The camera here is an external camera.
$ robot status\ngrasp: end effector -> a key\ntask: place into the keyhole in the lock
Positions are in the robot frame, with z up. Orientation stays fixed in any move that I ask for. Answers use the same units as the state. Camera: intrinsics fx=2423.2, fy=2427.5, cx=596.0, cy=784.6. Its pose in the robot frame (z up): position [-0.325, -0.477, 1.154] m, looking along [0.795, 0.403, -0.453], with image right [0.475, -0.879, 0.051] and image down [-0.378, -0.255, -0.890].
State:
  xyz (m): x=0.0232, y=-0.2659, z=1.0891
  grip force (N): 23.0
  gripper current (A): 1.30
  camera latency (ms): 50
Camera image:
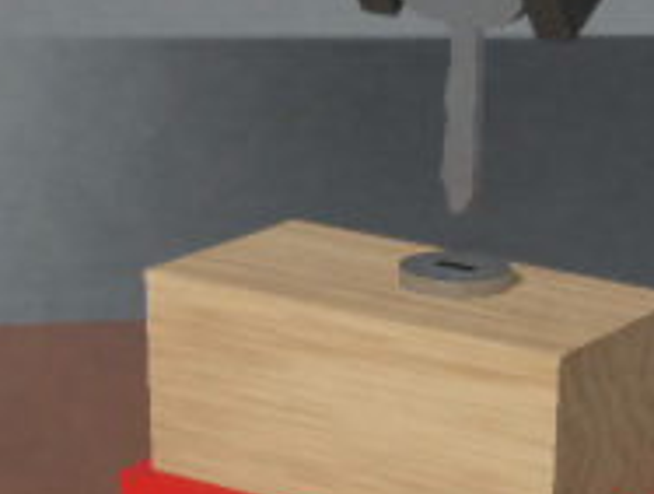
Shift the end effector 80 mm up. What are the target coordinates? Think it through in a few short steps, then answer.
Now at x=0.0232, y=-0.2659, z=1.0891
Move by x=0.0000, y=0.0000, z=0.0800
x: 0.0232 + 0.0000 = 0.0232
y: -0.2659 + 0.0000 = -0.2659
z: 1.0891 + 0.0800 = 1.1691
Final answer: x=0.0232, y=-0.2659, z=1.1691
